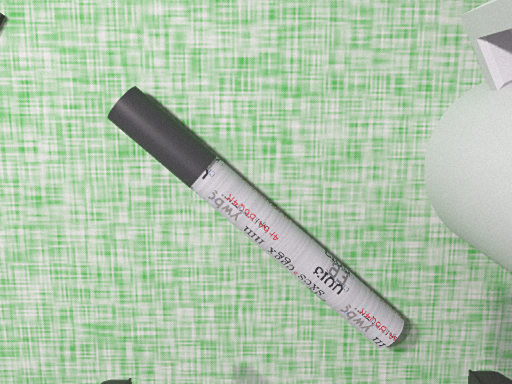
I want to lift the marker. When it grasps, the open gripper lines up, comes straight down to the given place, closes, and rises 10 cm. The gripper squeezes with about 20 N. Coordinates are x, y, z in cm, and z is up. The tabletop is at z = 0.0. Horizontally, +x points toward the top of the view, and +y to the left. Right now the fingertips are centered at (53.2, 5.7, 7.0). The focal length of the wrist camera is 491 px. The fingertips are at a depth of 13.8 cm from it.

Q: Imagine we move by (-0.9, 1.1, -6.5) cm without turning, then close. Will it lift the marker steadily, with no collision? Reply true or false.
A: false
